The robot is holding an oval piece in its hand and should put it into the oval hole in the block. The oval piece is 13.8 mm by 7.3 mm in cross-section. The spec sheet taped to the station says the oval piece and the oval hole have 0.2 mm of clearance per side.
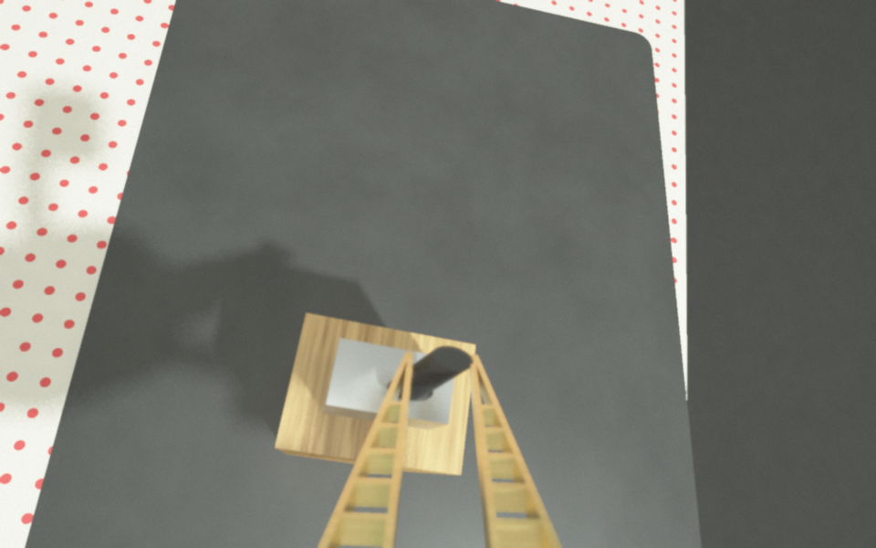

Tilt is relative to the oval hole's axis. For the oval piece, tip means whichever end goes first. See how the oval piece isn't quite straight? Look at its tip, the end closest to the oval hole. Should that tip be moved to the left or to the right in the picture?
Right
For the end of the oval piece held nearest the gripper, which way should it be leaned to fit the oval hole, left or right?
left
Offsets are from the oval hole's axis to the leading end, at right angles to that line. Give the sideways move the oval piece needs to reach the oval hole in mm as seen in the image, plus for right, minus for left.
+3.2 mm
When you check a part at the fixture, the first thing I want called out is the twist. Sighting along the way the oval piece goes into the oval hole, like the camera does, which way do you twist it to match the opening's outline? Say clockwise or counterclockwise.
clockwise
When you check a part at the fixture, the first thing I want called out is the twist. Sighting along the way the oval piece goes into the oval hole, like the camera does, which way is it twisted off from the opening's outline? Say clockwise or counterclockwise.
counterclockwise
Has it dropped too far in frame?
Yes
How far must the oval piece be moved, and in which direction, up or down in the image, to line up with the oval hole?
0.7 mm up
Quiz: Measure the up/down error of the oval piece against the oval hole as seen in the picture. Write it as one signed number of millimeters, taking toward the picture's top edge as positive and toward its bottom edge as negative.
-0.7 mm
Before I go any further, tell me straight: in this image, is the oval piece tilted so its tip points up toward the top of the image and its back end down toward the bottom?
No
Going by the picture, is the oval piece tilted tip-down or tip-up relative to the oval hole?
tip-down
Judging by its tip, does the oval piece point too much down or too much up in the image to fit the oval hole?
down
